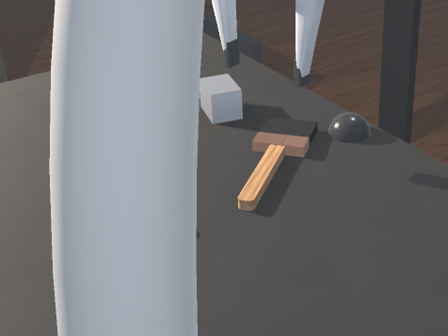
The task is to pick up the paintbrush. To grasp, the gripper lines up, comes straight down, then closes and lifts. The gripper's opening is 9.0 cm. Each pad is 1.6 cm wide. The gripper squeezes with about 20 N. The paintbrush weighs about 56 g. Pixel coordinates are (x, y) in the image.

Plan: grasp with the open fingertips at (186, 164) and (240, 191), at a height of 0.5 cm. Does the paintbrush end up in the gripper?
No.
